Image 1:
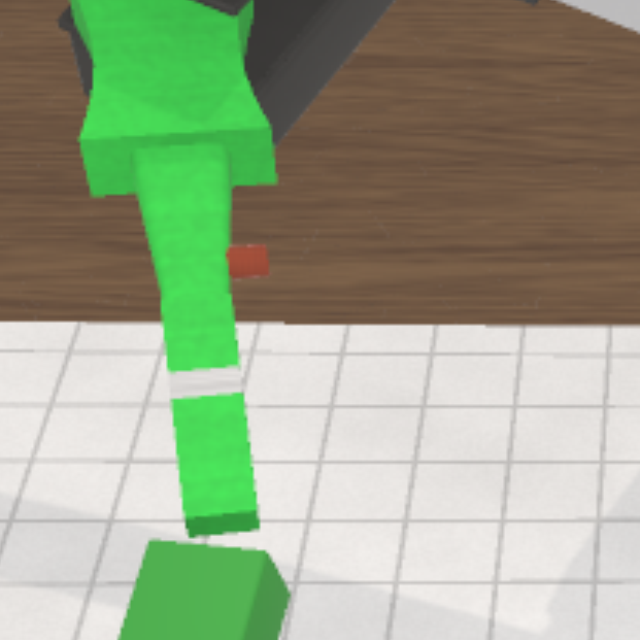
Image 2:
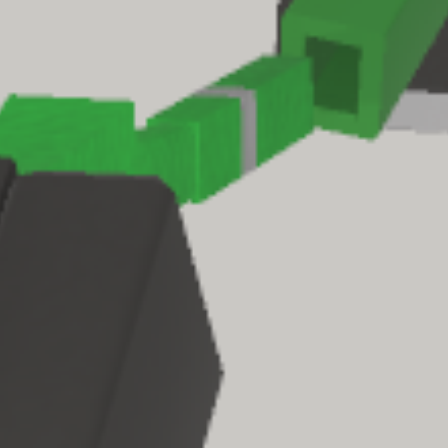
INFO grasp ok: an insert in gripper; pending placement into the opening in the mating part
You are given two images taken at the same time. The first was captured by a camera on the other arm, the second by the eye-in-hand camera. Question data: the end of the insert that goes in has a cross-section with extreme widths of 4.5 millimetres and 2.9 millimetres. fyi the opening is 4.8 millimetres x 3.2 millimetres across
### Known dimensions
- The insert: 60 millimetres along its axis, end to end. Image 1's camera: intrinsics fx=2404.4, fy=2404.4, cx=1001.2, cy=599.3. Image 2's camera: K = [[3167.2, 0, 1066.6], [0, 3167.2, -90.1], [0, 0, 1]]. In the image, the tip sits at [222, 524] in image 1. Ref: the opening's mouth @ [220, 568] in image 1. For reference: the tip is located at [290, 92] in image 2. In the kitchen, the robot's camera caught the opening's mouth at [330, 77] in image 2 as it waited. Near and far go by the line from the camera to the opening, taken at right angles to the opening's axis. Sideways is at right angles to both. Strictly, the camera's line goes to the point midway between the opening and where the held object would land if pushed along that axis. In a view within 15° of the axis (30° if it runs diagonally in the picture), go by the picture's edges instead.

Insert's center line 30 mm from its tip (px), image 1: [178, 139]
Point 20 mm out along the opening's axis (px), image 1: [296, 310]
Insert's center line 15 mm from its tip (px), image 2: [184, 154]
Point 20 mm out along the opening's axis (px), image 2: [206, 277]
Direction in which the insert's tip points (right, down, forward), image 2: [0.14, -0.17, 0.98]
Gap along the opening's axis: 0.0023 m
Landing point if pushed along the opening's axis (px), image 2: [303, 71]
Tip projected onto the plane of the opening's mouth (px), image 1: [213, 556]

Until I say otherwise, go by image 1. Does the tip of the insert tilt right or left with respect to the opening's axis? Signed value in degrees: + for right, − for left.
19

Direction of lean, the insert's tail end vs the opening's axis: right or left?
Left

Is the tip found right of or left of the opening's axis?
Left

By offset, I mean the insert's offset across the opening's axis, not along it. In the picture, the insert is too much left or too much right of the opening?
Too much left

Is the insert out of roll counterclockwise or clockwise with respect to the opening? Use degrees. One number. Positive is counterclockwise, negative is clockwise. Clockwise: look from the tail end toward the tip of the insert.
11

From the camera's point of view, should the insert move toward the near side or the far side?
Toward the far side.

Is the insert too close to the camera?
Yes.

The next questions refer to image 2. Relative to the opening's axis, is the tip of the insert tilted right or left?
Right
